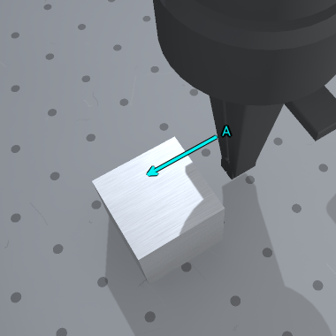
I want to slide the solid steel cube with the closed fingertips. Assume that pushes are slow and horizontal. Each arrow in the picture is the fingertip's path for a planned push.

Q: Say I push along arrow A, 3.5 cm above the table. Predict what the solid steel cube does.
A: It slides, and turns counterclockwise by about 30° (seen from above).
